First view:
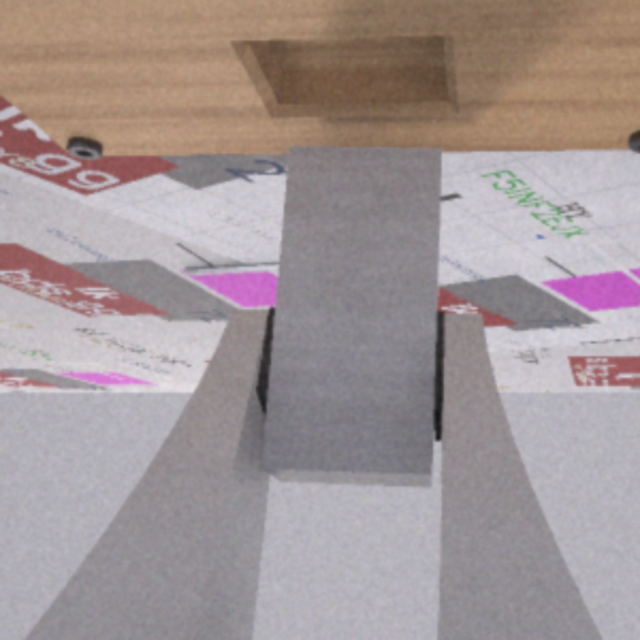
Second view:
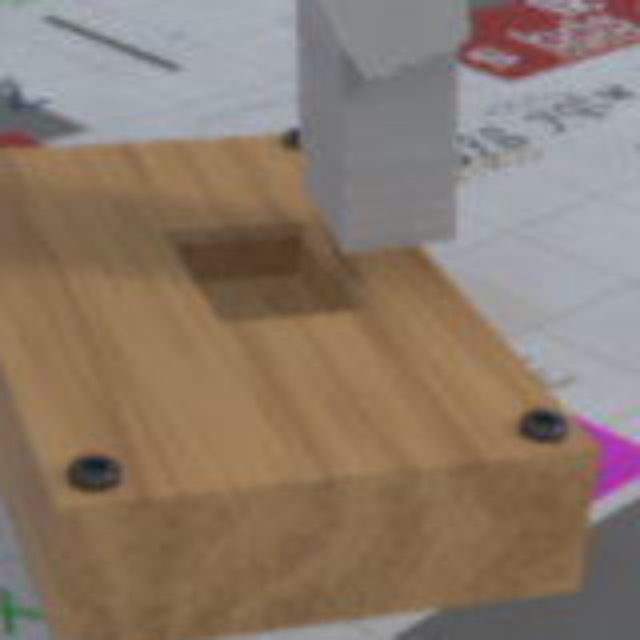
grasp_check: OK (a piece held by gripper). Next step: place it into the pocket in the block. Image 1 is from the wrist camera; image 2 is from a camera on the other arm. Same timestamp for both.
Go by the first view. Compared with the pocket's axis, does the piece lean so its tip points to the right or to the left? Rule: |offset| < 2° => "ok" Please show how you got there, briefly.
Tip at (369, 171)
50 mm back along its center line: (353, 449)
If it were straight, that would be at (356, 452)
The difference has a component of 3.6 px to the left
At about 6.06 px/mm, that's 3.6 / 6.06 = 0.6 mm
Its back end leans asin(0.6 / 50) = 1° that way, so its tip points to the right
Answer: ok
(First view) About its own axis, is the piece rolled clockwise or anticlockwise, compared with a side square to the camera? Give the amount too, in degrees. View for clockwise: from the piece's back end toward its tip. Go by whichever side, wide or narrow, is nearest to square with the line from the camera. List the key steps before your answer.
Across its tip, its midline runs from (297, 170) to (441, 172)
Square to the camera, that would run from (296, 166) to (441, 176)
So it's rolled about 6° anticlockwise
Answer: Anticlockwise, 6°
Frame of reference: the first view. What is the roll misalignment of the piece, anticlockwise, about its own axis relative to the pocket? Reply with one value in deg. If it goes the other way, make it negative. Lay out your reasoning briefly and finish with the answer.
Across its tip, its midline runs from (297, 170) to (441, 172)
Matched to the pocket, that would run from (298, 172) to (441, 170)
So it's rolled about 3° clockwise
Answer: -3
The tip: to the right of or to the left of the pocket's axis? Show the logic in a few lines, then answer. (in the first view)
Tip at (369, 171), pocket at (352, 80)
Gap along the axis ≈ 7.9 mm
Pushed straight in, it lands at (370, 130)
Its miss has a component of 20.3 px to the right
Scale that way ≈ 5.89 px/mm
Offset = 20.3 / 5.89 = 3.4 mm
Answer: Right
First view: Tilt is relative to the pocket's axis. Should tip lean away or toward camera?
toward
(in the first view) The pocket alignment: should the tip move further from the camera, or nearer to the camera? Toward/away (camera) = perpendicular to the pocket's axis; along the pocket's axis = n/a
Nearer
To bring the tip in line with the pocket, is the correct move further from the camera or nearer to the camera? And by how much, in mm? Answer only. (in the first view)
Nearer, 17.0 mm
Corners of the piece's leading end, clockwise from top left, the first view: (289, 145), (441, 148), (441, 194), (304, 192)
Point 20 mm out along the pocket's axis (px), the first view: (347, 199)
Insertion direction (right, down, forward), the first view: [0.04, -0.98, 0.18]
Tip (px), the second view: (375, 212)
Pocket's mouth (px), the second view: (264, 269)
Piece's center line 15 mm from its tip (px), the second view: (375, 118)
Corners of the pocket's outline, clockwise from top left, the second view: (172, 235), (300, 226), (361, 305), (223, 317)
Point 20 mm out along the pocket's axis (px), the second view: (270, 143)
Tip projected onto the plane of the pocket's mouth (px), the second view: (372, 260)
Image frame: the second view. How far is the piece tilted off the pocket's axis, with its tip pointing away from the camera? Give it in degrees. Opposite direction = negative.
1
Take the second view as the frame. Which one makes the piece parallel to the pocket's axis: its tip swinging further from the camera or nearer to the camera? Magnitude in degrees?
Nearer, 1°
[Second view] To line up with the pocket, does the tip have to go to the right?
No
